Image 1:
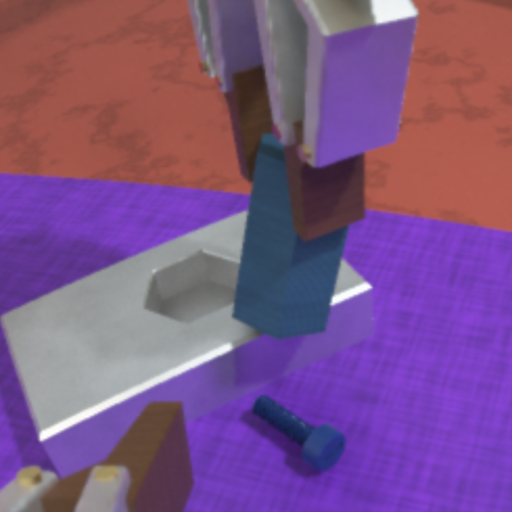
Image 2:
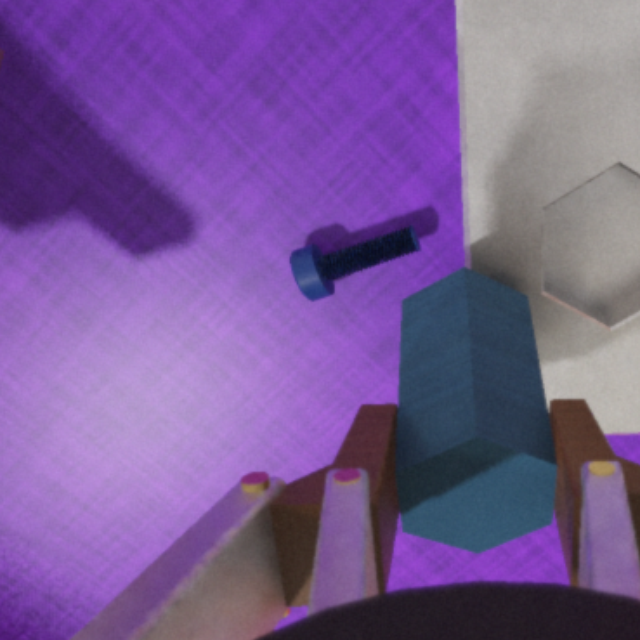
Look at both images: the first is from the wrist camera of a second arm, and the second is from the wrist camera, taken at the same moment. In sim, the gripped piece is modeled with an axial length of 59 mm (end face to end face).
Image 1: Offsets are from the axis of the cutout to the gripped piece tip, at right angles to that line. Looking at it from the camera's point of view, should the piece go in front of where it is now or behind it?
behind

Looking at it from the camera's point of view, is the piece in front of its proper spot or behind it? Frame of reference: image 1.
front

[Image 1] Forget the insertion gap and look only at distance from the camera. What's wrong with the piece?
Too close to the camera.

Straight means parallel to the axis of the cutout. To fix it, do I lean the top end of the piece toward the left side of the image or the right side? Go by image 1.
Left side

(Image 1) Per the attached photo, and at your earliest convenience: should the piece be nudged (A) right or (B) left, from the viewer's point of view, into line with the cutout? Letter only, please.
B

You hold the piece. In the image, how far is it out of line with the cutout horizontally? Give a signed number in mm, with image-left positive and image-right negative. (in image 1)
-29 mm

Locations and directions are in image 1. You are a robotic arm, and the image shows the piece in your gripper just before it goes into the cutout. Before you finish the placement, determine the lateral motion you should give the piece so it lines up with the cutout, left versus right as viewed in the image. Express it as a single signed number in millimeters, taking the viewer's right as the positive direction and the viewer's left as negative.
-29 mm

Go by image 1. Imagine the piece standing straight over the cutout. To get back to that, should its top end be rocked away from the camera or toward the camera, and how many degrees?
Toward the camera, 7 degrees.

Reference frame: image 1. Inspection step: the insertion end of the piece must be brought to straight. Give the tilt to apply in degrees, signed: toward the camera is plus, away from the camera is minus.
-7°

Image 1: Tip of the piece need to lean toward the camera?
No
